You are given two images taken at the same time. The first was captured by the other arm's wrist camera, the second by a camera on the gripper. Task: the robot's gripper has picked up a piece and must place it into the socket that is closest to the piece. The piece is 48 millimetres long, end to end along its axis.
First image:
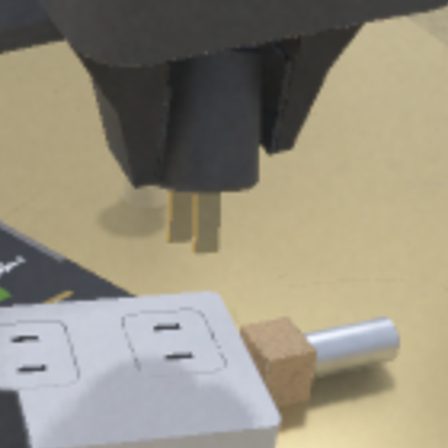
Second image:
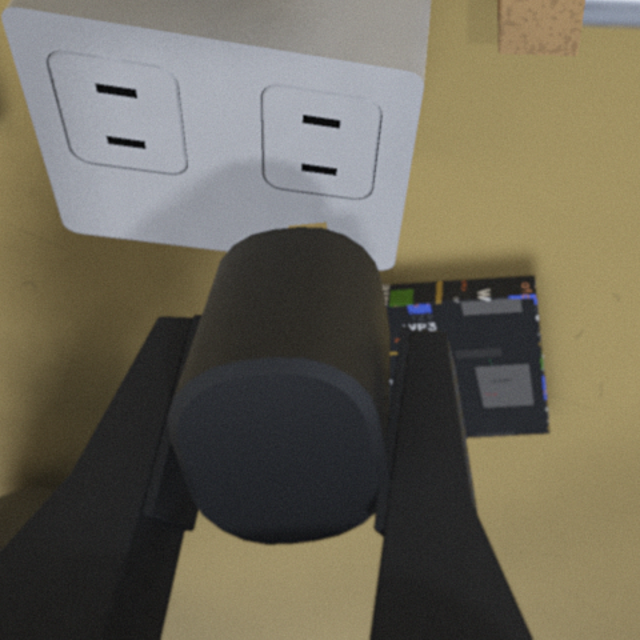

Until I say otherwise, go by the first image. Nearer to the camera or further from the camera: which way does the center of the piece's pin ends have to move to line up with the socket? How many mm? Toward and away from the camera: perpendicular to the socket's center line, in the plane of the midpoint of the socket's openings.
0.4 mm nearer

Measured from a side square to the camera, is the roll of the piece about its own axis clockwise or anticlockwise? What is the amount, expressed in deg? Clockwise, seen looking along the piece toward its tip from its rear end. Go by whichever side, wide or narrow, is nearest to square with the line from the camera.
30° anticlockwise

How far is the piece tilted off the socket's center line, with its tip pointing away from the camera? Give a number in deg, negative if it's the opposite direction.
-18

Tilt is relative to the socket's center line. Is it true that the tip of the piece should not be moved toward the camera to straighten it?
Yes

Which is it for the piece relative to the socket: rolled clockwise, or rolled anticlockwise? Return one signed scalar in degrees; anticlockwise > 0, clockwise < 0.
+13

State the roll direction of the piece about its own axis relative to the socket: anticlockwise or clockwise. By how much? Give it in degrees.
13° anticlockwise
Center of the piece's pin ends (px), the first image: (192, 247)
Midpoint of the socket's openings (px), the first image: (172, 341)
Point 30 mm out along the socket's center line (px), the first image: (181, 238)
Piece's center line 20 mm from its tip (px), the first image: (194, 164)
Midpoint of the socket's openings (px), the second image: (320, 146)
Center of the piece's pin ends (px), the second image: (314, 258)
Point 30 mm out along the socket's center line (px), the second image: (296, 266)
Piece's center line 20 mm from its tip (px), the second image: (303, 327)
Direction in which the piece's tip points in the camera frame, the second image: [-0.12, -0.53, 0.84]
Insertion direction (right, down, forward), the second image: [-0.01, -0.77, 0.64]
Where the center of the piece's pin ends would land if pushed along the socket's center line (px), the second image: (334, 150)
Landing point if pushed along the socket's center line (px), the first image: (183, 341)
